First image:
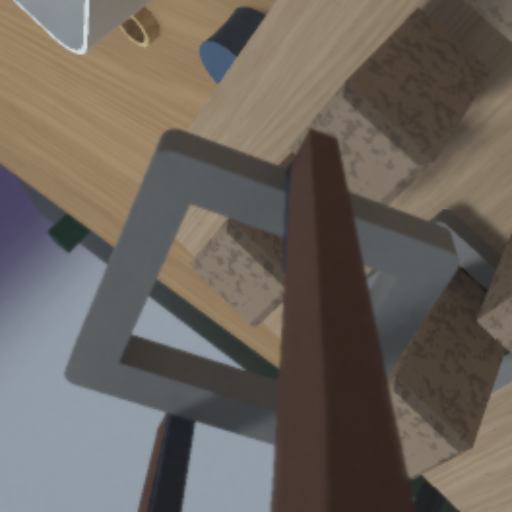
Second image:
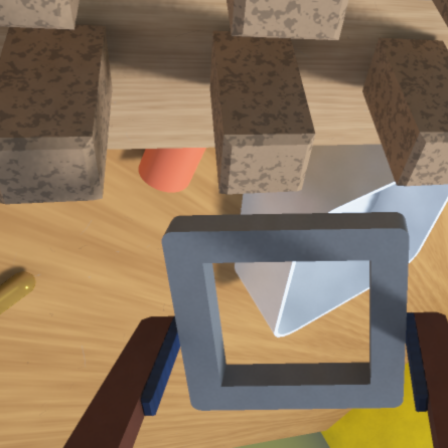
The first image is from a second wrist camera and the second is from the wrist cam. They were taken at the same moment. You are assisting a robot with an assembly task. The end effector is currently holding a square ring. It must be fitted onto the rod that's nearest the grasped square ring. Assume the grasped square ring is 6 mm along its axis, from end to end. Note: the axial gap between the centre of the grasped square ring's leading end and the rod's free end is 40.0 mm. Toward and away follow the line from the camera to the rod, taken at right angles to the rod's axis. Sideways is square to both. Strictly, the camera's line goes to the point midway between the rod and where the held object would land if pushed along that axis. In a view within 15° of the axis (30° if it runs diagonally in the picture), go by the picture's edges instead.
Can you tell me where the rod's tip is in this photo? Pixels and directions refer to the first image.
(353, 159)
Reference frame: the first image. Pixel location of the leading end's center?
(256, 292)
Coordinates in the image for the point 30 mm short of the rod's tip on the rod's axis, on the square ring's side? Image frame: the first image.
(282, 247)
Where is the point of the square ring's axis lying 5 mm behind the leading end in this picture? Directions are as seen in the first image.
(254, 315)
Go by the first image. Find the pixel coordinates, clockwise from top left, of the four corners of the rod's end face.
(343, 98), (417, 165), (363, 216), (295, 153)
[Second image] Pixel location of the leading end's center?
(293, 306)
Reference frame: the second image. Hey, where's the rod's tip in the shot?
(266, 170)
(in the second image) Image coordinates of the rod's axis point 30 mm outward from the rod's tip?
(283, 269)
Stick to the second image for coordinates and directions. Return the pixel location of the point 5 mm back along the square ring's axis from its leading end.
(292, 322)
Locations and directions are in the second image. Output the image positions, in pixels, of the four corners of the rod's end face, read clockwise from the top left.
(232, 146), (308, 144), (297, 191), (227, 194)
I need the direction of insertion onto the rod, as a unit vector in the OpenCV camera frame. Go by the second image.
[-0.22, -0.73, 0.65]
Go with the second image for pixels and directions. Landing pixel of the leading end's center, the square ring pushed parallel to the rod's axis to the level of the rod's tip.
(269, 167)
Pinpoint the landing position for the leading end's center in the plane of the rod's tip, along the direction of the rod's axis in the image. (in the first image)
(356, 165)
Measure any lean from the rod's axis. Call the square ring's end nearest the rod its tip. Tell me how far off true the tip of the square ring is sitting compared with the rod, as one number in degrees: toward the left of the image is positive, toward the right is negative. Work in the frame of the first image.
23°
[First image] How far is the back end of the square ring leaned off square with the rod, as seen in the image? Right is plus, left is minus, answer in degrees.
23°
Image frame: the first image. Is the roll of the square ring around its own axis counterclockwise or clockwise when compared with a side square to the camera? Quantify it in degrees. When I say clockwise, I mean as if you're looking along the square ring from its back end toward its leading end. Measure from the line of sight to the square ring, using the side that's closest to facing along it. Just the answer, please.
clockwise, 19 degrees
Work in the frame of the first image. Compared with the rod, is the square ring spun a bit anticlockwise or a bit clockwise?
anticlockwise
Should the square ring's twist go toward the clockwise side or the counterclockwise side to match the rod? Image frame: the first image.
clockwise
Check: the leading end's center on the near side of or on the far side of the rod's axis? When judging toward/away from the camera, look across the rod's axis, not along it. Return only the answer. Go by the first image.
far side
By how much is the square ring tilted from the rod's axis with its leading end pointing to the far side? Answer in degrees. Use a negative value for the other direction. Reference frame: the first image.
+16
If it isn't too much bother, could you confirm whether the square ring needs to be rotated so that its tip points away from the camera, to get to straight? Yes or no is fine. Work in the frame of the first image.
No
